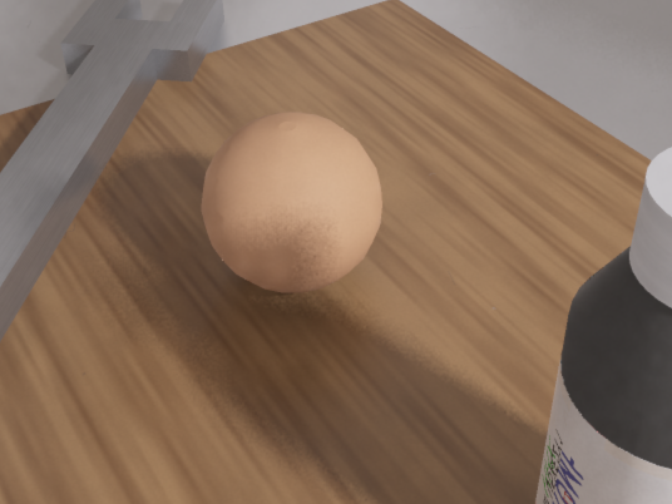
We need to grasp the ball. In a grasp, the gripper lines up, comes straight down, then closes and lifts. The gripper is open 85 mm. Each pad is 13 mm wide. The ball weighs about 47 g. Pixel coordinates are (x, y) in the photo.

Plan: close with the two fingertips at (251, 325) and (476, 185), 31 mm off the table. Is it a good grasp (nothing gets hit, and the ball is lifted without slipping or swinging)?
No
